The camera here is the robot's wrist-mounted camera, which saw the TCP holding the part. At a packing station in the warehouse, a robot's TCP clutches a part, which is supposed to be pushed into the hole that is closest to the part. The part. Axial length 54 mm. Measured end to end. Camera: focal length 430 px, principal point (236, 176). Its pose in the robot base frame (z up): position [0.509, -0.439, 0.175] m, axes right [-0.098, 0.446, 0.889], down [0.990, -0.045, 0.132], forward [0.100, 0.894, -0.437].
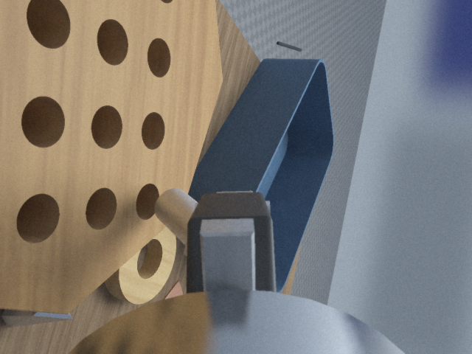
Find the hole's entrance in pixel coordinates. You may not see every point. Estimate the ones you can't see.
(148, 201)
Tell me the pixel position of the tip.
(171, 205)
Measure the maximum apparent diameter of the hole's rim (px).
37 px
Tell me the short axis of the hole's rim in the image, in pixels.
22 px
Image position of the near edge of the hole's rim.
(136, 199)
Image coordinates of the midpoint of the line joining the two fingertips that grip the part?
(236, 241)
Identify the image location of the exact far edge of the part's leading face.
(184, 209)
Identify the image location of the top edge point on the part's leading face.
(178, 188)
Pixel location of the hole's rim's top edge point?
(151, 183)
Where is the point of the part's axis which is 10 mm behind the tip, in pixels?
(182, 214)
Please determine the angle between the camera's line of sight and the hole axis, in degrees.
53°
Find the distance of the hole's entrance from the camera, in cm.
20.5 cm
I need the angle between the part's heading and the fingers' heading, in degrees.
37°
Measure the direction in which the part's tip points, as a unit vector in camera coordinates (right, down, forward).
[-0.59, -0.38, 0.71]
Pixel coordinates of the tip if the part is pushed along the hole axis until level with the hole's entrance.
(149, 200)
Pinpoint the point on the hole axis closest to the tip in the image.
(169, 205)
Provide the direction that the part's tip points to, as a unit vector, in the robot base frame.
[-0.25, 0.39, -0.88]
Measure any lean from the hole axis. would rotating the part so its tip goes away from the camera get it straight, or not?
no
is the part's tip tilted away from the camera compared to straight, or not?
yes
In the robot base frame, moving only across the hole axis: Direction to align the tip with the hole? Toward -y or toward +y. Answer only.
-y
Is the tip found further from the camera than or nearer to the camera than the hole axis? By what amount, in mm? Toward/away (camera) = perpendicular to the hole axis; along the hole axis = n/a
Further, 1.1 mm
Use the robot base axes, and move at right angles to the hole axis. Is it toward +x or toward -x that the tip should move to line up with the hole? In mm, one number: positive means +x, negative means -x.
+0.3
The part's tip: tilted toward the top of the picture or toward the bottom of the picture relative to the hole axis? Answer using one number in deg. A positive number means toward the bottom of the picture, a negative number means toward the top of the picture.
-19
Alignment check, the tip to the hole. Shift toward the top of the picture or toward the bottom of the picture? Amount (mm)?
Down, 0.5 mm
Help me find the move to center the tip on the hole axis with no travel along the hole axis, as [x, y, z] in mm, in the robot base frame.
[0.3, -1.2, 0.0]
